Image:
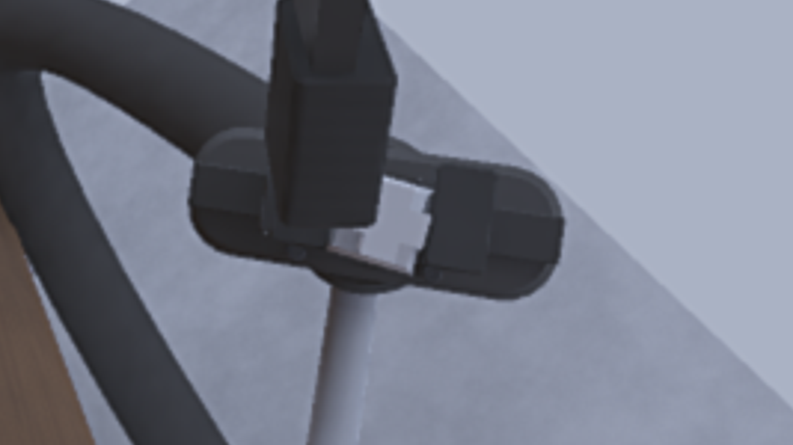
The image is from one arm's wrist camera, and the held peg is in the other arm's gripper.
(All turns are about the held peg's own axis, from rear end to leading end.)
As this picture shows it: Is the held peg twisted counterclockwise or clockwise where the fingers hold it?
Clockwise
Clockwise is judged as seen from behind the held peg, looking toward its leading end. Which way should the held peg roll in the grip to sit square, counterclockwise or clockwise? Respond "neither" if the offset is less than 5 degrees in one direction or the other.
Clockwise
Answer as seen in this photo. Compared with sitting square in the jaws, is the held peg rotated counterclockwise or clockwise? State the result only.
Clockwise
